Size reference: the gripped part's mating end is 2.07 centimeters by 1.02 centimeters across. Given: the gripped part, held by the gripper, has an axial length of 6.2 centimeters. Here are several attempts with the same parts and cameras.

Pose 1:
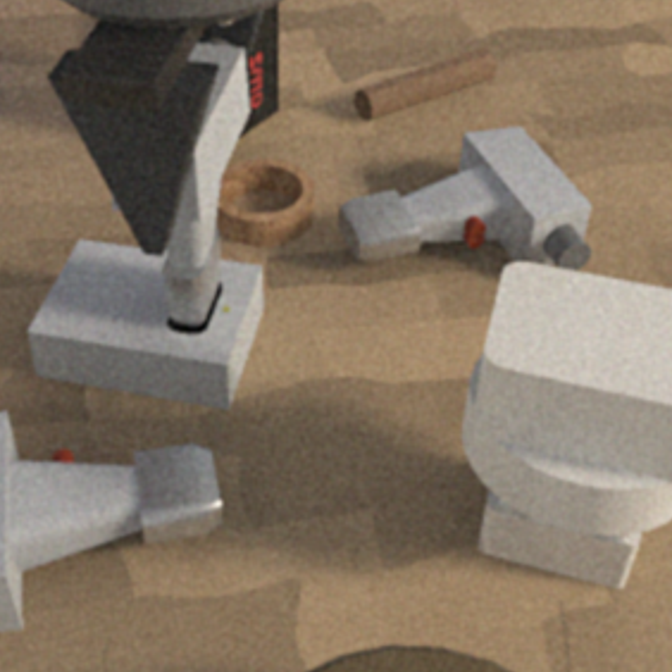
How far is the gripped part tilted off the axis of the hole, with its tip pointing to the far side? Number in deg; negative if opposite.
0.0

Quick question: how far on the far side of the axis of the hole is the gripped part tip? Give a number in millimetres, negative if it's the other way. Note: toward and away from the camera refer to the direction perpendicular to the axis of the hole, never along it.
0.0

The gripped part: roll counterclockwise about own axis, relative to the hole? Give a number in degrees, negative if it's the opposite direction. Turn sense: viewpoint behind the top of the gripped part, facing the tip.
0.0
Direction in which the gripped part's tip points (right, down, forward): [0.04, 0.76, 0.65]

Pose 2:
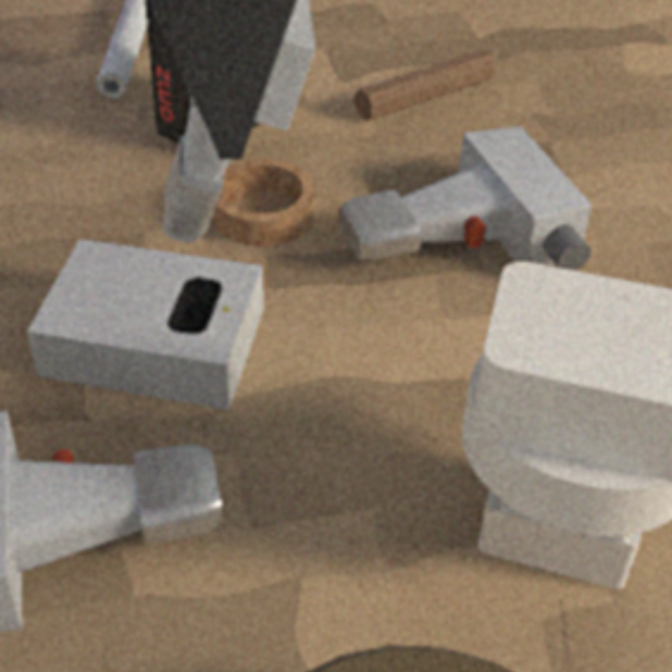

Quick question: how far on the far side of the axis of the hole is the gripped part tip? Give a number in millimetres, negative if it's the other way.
+0.7

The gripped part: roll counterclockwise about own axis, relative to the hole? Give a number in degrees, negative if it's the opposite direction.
+15.2
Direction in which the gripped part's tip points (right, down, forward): [-0.30, 0.73, 0.62]

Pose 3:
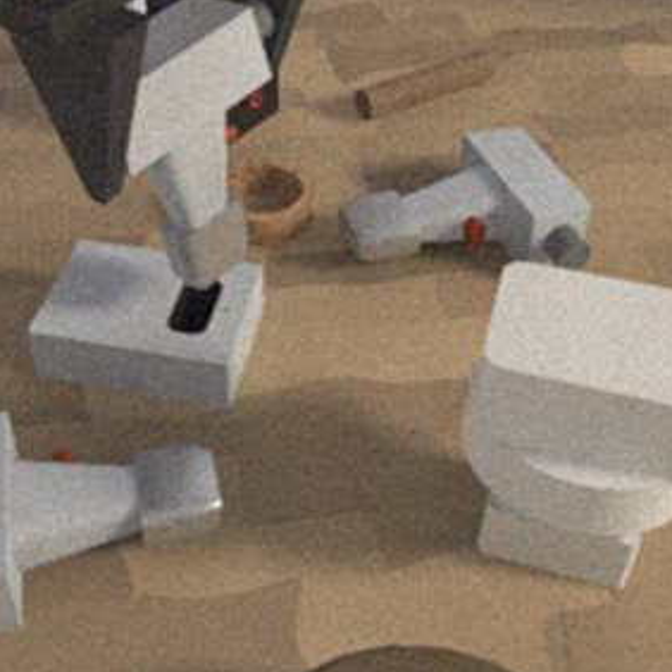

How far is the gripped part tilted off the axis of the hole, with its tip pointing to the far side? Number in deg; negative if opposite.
-2.4

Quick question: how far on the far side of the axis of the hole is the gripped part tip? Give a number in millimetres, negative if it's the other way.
-0.3

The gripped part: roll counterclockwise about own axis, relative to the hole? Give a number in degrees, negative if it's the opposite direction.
-29.4
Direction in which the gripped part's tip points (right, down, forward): [0.20, 0.77, 0.61]

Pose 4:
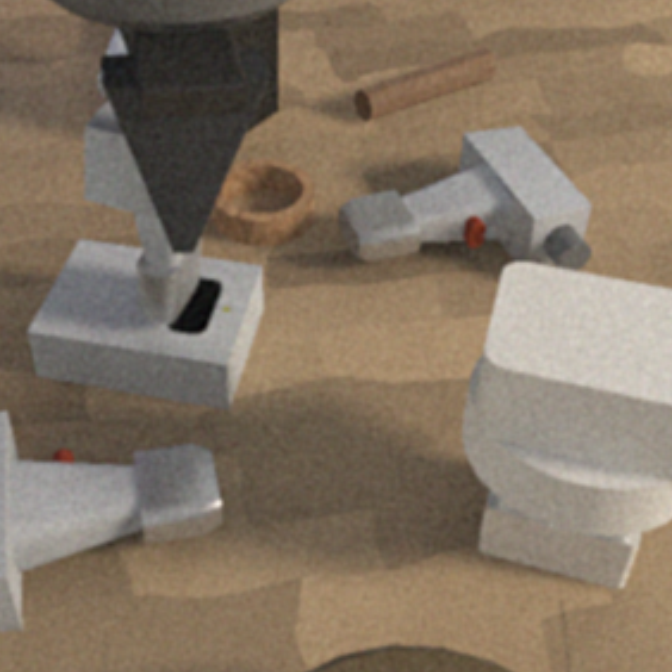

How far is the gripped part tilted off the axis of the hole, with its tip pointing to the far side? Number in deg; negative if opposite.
+0.4

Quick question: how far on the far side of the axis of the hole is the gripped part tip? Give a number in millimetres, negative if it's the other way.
-1.0

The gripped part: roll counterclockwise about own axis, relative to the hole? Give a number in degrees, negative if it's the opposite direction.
-7.5
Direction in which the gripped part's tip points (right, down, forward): [-0.02, 0.76, 0.65]

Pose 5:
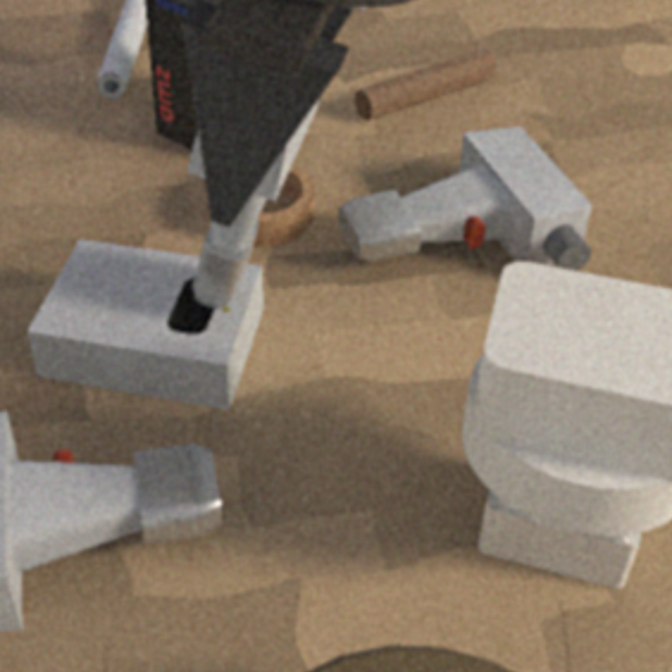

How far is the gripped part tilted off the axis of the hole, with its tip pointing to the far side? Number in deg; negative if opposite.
-1.6

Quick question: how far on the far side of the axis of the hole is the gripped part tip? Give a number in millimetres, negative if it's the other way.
+1.5

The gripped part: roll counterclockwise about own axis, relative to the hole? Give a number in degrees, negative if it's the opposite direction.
-1.3
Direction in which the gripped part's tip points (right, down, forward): [-0.19, 0.77, 0.60]

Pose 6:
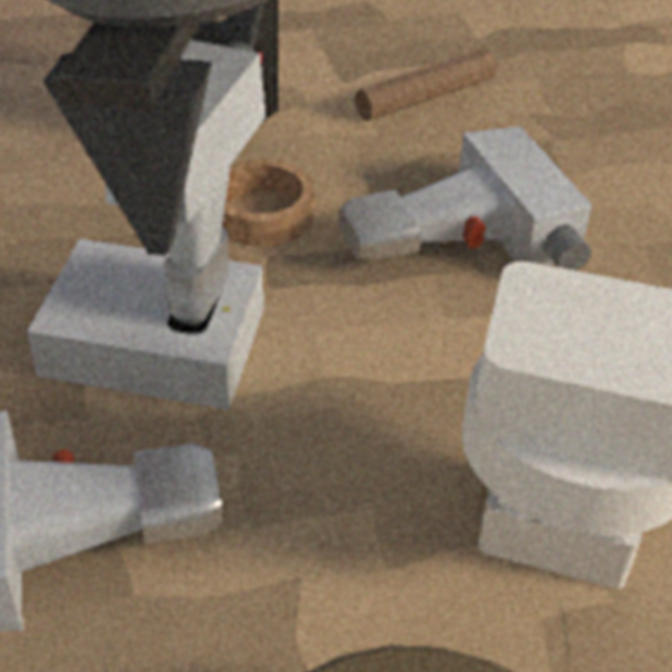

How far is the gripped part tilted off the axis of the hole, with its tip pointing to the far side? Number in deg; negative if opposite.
0.0

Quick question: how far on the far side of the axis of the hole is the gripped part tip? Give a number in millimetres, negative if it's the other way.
+1.4

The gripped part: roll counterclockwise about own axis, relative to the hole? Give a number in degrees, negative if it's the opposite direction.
-9.1
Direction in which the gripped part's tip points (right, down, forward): [0.04, 0.76, 0.65]

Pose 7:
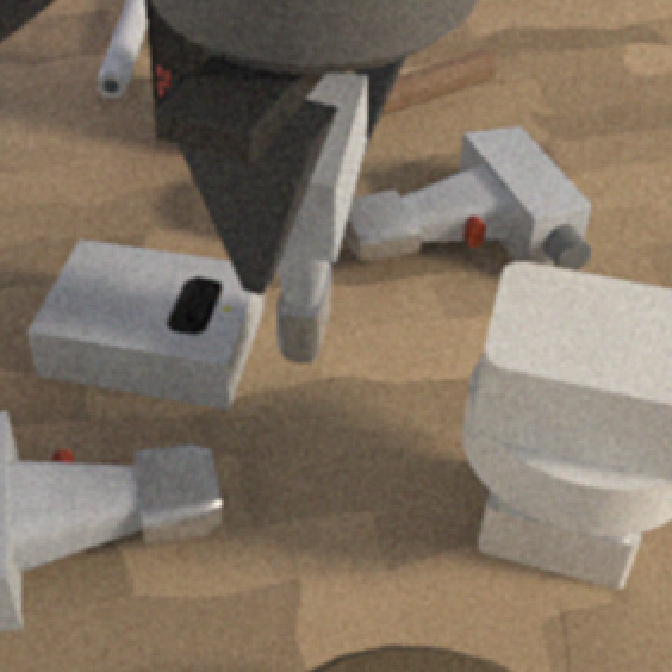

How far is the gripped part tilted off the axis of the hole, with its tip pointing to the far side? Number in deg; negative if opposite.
0.0

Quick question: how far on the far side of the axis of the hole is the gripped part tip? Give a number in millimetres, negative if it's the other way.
-14.3

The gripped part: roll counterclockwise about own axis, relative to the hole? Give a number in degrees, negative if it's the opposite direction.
+0.9
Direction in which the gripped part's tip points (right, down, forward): [0.04, 0.76, 0.65]

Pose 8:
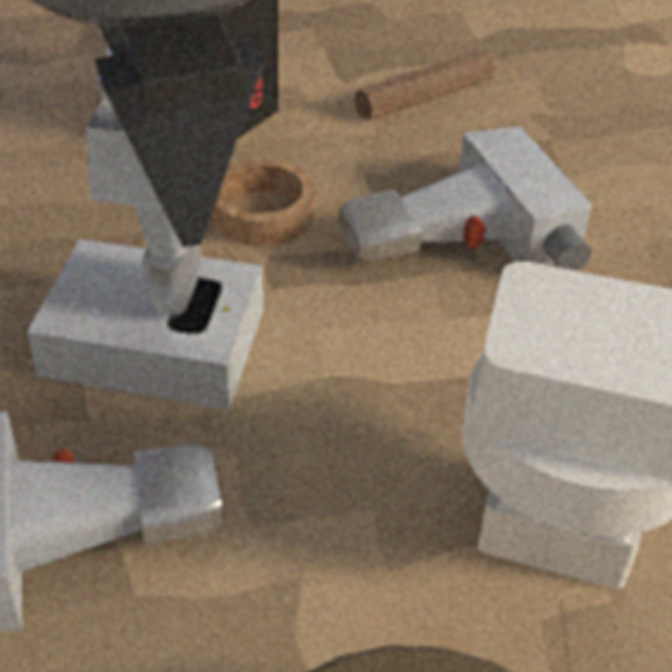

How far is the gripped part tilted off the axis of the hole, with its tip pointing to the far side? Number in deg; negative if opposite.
0.0

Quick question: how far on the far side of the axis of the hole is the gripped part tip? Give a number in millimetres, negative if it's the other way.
+3.1

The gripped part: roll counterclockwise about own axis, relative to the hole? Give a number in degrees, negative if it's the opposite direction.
+0.8
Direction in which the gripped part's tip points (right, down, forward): [0.04, 0.76, 0.65]
